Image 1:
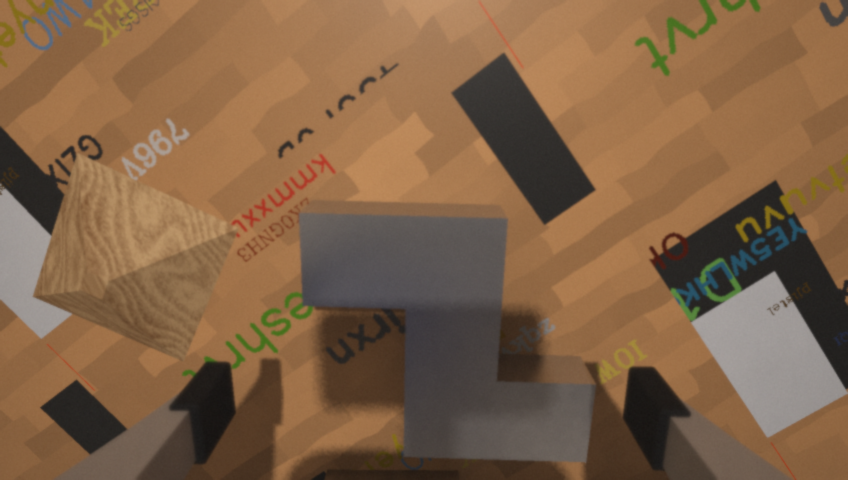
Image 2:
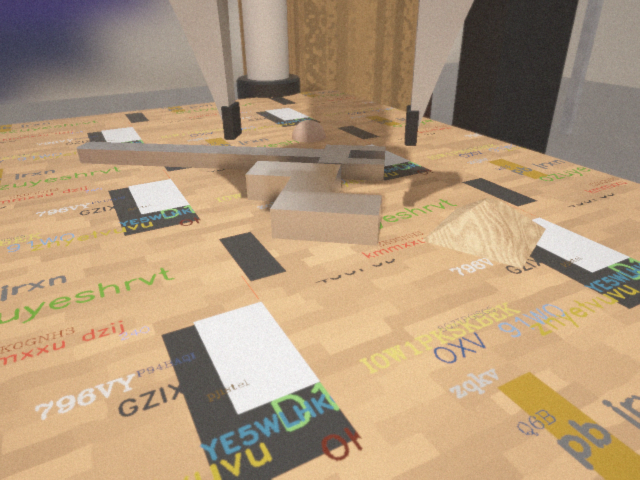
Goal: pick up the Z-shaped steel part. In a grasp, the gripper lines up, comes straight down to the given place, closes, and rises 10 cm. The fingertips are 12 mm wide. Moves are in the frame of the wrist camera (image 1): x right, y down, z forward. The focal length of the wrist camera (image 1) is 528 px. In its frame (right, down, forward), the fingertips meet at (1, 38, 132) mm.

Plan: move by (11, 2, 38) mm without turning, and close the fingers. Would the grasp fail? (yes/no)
no

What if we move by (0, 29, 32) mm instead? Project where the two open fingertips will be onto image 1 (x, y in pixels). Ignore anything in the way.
(270, 452) and (586, 456)
